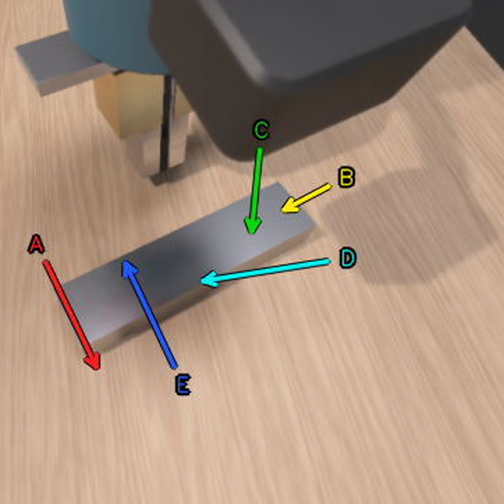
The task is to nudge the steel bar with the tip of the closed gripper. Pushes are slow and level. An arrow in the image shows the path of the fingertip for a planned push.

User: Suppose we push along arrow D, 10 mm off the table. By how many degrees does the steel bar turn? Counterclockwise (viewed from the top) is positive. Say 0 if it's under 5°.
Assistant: 0
